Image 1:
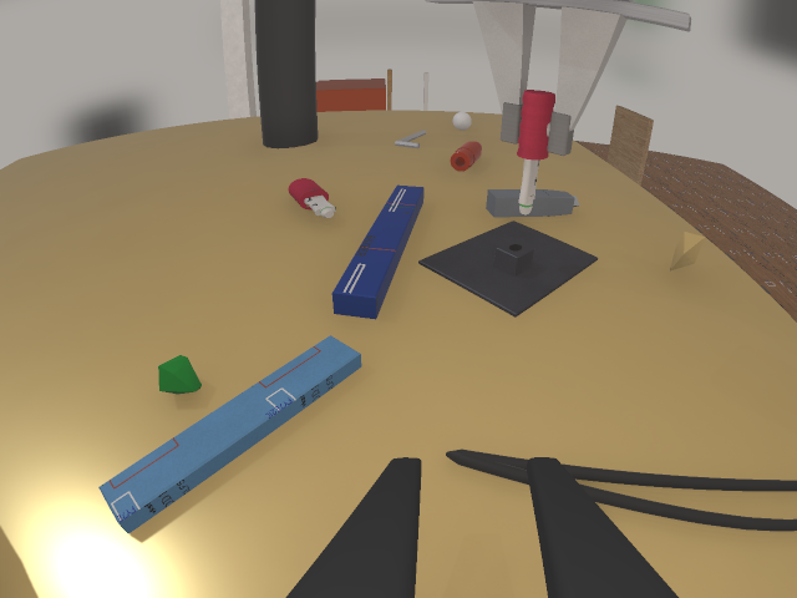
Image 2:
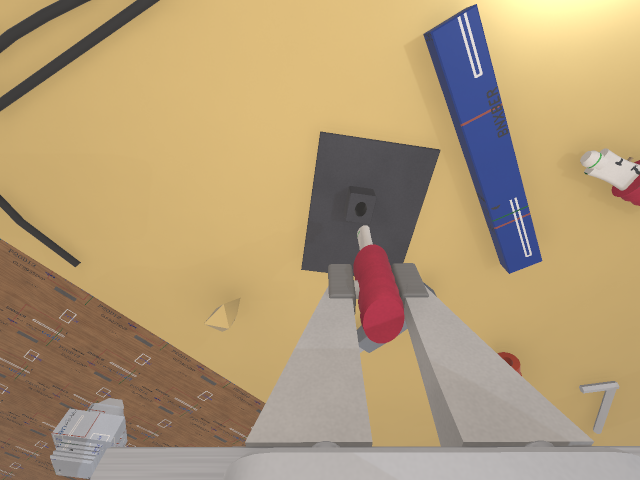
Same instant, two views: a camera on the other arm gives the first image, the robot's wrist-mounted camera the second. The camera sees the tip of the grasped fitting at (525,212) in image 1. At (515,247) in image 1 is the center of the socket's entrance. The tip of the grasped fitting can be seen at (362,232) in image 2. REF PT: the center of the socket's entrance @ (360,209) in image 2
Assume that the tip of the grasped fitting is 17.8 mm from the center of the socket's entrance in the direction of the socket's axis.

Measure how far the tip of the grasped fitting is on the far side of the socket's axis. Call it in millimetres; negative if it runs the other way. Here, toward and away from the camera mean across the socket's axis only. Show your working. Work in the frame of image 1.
Image 1: tip at (525,212), socket at (515,247)
Image 2: tip at (362,232), socket at (360,209)
Let g be the gap along the axis, d the offset away from image 1's camera, and s the offset to the right in image 1
s ≈ 2.0 mm
In image 1 it looks 17.3 mm out along the axis: 0.9 g + 0.44 d = 17.3
In image 2 it looks 10.3 mm out along the axis: 0.42 g + 0.9 d + 0.1 s = 10.3
Solving: g = 17.8 mm, d = 2.9 mm
So: +2.9

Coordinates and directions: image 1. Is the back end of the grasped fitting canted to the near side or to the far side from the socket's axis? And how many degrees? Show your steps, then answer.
If it were straight, the grasped fitting would be seen about 69° from end-on
It's seen about 69° from end-on
Its back end leans 69 - 69 = 0°
So: 0 deg

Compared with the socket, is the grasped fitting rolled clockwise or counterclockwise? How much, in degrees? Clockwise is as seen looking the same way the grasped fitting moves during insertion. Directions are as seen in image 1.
Counterclockwise, 9 deg
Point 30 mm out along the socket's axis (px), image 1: (523,189)
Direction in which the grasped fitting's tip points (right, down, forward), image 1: [-0.01, 0.82, 0.57]
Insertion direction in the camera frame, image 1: [-0.01, 0.82, 0.57]
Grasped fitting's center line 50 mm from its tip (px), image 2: (379,304)
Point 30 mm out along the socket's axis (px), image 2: (368,238)
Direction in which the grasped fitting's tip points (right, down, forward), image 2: [0.01, -0.49, 0.87]
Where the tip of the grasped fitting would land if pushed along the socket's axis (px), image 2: (359,215)
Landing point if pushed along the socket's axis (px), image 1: (519,245)
